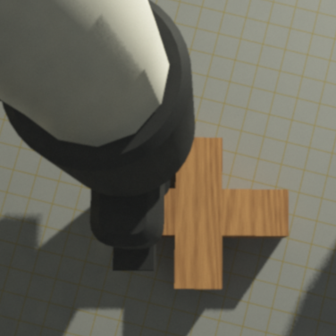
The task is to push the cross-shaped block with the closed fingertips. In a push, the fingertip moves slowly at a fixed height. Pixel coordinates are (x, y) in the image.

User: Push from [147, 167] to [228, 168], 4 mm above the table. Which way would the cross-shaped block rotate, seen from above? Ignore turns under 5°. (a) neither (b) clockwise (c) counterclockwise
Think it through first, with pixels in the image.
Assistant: In the image, it goes mostly right.
The center of mass is at [199, 214].
The push's line passes above the center of mass.
Pushing right, above the center of mass, turns it clockwise.
Answer: b
